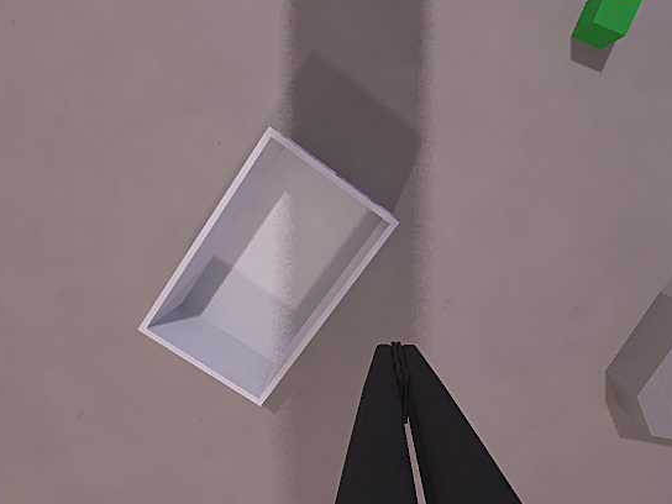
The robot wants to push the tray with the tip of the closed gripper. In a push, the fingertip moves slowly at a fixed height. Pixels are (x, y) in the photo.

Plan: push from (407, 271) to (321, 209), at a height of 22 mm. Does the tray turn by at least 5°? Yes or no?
Yes
